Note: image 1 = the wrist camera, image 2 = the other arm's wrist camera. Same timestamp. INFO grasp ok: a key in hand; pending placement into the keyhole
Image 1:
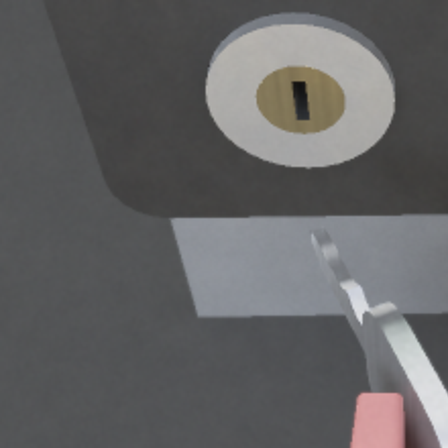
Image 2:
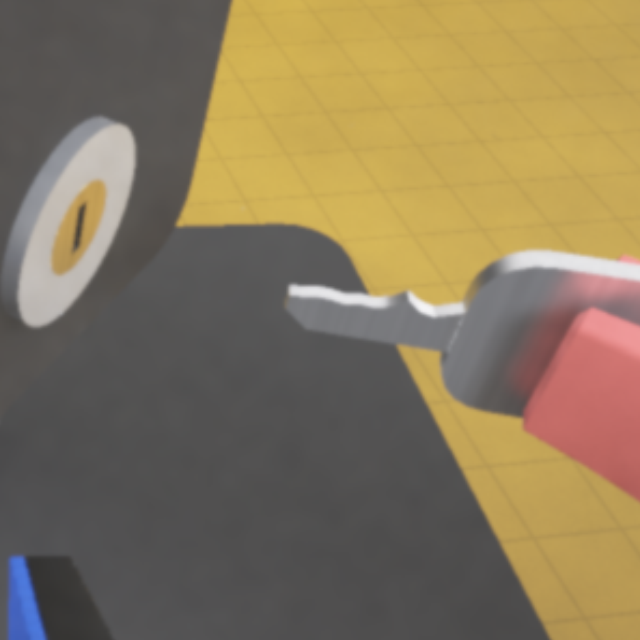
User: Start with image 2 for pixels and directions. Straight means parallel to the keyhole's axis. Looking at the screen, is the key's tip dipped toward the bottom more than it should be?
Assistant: Yes
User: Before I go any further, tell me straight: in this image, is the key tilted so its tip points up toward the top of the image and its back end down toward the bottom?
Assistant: No
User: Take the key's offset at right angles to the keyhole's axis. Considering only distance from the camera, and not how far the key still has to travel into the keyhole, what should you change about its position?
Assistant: Move it closer to the camera
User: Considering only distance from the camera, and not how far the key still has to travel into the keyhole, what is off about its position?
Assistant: It is too far from the camera
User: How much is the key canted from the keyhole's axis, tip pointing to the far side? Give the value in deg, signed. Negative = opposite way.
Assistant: -19
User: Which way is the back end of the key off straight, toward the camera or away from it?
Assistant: Away from the camera, by 19°.
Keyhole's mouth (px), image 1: (301, 100)
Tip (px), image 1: (317, 233)
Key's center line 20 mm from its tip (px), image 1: (376, 345)
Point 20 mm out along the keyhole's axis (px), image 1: (292, 196)
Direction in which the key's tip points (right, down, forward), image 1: [-0.43, -0.68, 0.59]
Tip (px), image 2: (287, 297)
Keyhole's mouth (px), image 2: (78, 227)
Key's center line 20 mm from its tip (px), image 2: (459, 325)
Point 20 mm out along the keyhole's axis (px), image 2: (219, 291)
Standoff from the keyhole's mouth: 27.2 mm
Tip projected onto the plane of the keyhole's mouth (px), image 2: (94, 211)
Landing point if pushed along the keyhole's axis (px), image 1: (326, 99)
